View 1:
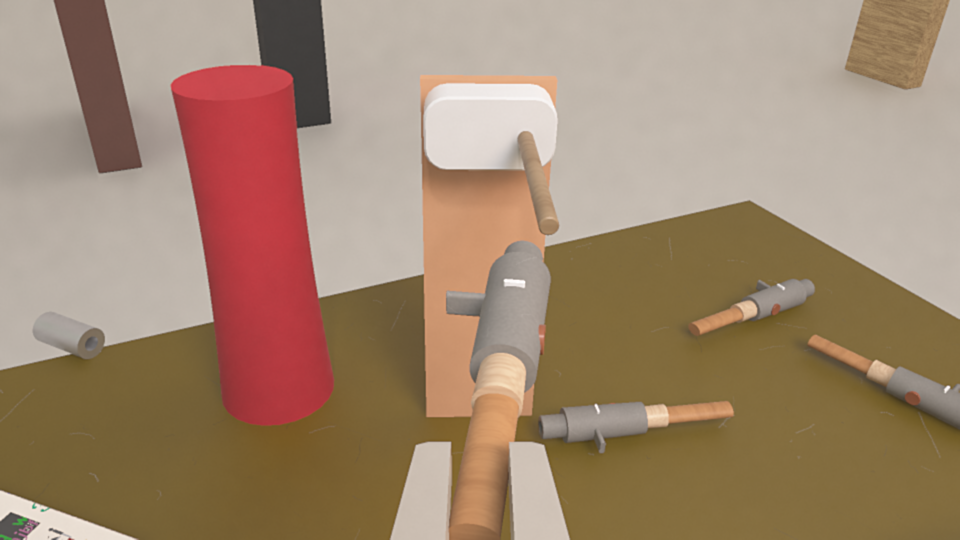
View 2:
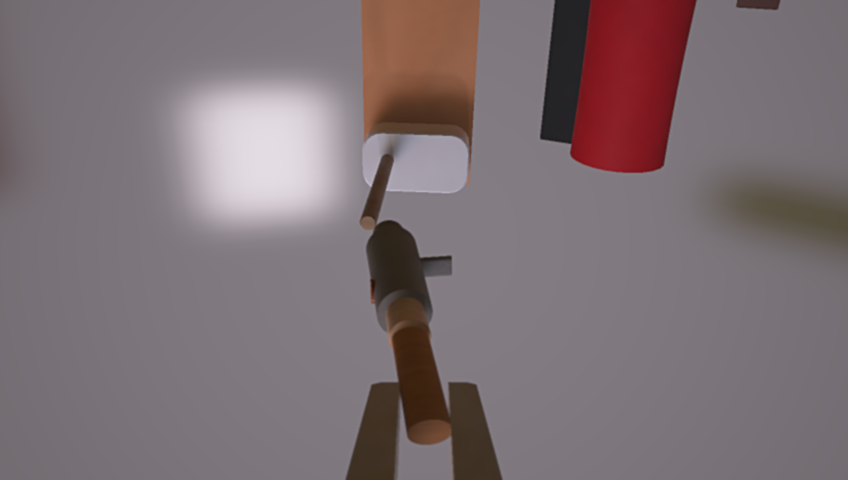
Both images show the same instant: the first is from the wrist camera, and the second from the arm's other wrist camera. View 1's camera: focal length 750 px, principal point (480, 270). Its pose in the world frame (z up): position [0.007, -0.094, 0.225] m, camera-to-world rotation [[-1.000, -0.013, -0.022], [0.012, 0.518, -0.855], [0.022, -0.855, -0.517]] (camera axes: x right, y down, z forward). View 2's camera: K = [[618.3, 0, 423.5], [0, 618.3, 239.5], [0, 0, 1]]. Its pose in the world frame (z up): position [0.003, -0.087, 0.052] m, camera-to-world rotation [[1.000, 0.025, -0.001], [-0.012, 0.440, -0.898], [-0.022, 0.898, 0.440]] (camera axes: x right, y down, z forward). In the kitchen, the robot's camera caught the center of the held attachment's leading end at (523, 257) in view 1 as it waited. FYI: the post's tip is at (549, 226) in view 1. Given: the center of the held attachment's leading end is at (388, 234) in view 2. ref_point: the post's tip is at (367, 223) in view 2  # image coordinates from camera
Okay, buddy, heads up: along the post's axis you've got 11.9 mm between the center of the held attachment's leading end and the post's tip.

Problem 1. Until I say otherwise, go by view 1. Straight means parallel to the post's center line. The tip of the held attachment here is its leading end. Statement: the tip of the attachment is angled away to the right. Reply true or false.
true
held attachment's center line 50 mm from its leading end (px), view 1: (499, 390)
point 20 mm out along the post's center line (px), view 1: (559, 266)
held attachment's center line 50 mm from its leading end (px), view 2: (407, 326)
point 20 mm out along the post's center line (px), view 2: (359, 251)
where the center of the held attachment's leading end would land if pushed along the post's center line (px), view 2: (392, 218)
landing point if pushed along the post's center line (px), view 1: (518, 234)

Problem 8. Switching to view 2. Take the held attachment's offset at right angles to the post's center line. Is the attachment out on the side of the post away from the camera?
No

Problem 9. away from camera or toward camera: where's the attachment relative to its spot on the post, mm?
toward camera, 3.9 mm
